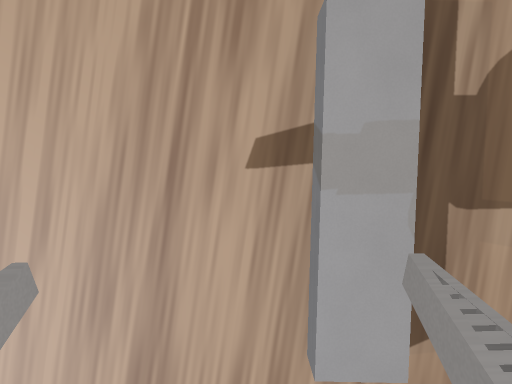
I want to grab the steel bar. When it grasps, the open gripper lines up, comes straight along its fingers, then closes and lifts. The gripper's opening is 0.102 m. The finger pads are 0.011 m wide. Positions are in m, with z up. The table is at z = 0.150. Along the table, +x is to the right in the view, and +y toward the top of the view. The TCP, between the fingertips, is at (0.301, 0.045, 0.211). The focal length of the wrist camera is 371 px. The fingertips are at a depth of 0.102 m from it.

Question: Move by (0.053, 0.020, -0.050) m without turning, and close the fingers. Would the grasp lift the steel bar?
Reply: Yes.

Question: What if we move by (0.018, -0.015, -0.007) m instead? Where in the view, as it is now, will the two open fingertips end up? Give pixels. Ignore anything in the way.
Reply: (109, 322) and (455, 314)
